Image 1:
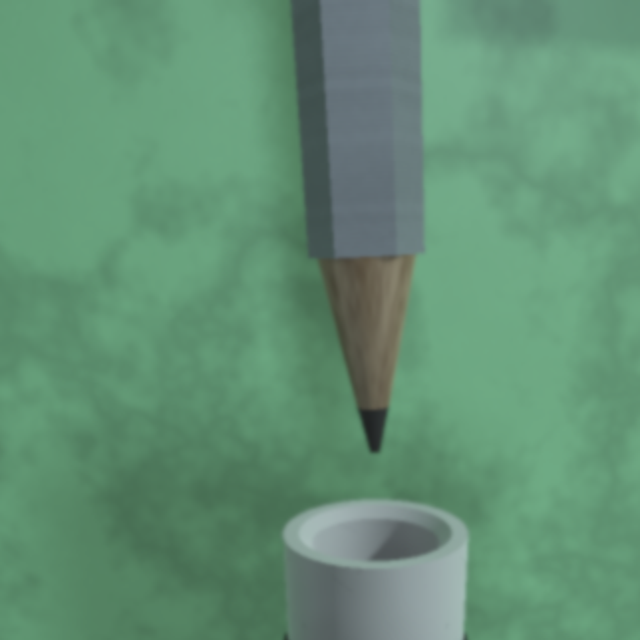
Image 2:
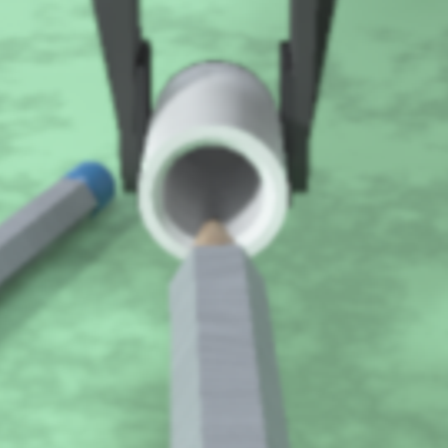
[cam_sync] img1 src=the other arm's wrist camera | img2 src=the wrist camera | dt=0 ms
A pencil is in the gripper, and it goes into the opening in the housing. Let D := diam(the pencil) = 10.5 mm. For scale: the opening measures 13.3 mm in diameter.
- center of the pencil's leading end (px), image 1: [375, 452]
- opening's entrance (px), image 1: [375, 530]
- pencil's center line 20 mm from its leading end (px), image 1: [365, 231]
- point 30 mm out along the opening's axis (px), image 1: [375, 211]
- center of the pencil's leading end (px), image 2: [212, 218]
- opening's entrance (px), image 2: [213, 197]
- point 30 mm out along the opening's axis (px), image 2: [209, 291]
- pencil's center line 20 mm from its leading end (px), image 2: [218, 290]
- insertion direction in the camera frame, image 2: [-0.03, -0.43, 0.90]
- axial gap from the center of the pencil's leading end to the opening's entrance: 0.0084 m
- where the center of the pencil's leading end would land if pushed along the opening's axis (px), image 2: [213, 195]
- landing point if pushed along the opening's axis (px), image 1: [375, 531]

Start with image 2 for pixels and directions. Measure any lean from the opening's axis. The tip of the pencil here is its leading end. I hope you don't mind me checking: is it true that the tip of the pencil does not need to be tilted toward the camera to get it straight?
Yes

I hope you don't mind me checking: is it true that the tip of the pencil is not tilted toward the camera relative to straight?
No

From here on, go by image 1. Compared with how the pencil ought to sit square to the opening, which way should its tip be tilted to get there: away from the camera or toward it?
Away from the camera

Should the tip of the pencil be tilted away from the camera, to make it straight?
Yes
